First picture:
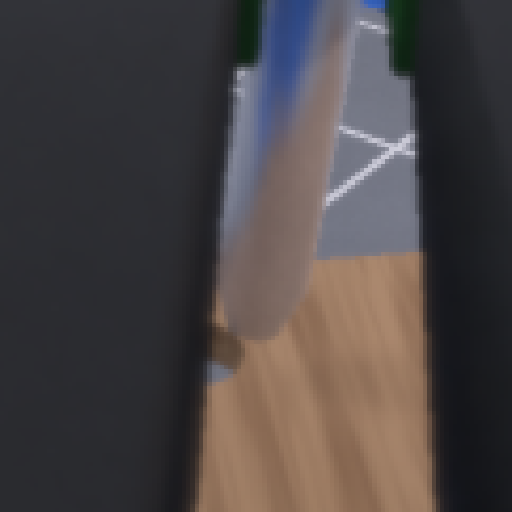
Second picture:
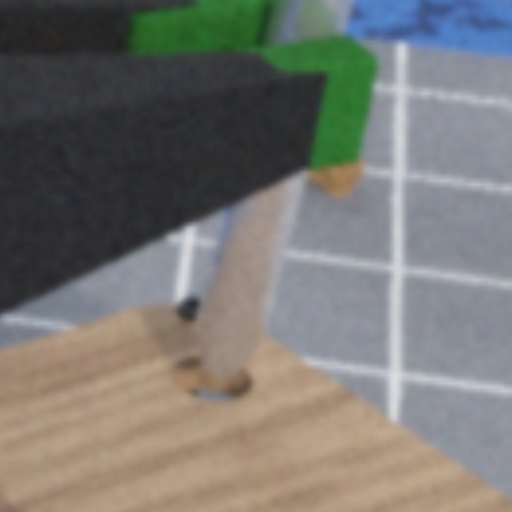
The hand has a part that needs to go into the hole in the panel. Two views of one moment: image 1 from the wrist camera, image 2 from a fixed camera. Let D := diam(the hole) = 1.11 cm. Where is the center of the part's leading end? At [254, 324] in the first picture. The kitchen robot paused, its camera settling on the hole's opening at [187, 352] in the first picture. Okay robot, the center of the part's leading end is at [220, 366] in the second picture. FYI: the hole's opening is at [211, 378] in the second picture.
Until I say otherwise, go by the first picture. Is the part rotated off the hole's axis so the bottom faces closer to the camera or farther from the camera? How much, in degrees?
0 degrees
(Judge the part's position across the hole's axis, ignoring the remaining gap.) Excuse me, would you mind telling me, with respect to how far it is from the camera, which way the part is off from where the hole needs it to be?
Too near the camera
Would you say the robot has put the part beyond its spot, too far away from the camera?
No
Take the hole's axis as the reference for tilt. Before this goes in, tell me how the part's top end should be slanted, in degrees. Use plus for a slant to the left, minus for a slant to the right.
+7°
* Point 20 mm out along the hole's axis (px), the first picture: [185, 180]
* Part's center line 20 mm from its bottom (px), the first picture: [285, 144]
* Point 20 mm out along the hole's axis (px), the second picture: [232, 246]
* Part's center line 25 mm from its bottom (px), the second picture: [260, 207]
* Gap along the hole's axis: 6 mm
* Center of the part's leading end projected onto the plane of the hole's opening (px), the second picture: [213, 407]
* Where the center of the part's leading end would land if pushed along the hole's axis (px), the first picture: [253, 377]
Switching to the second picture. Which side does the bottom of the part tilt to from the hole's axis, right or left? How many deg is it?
4 degrees left
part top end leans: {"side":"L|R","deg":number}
{"side":"R","deg":4}
